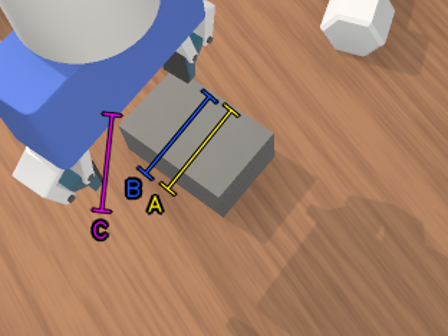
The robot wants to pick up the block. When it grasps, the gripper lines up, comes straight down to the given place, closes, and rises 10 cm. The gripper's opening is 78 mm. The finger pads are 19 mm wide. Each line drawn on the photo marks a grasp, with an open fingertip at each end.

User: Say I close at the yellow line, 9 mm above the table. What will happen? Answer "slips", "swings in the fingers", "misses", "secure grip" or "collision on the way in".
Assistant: secure grip
